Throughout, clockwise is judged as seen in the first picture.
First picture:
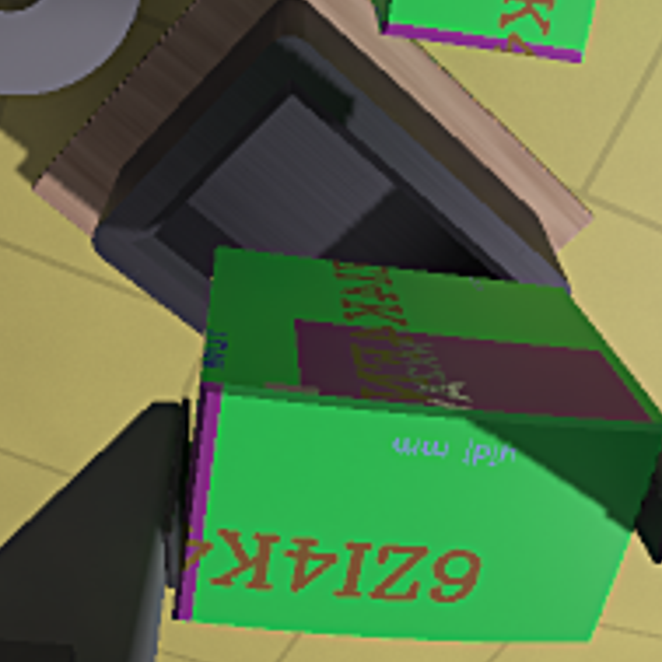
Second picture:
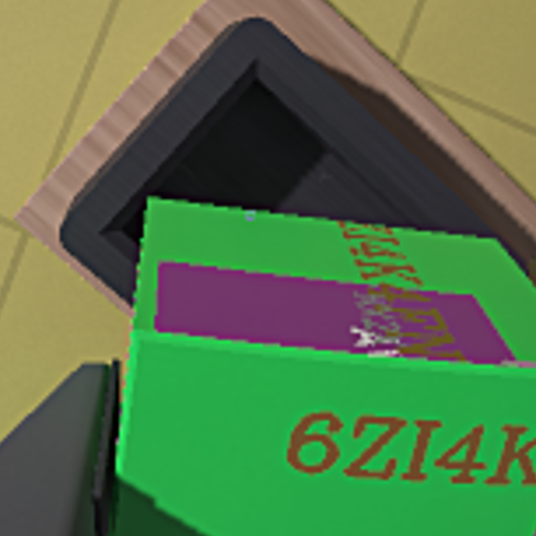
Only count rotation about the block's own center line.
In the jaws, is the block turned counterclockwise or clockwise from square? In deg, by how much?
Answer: 8 degrees clockwise
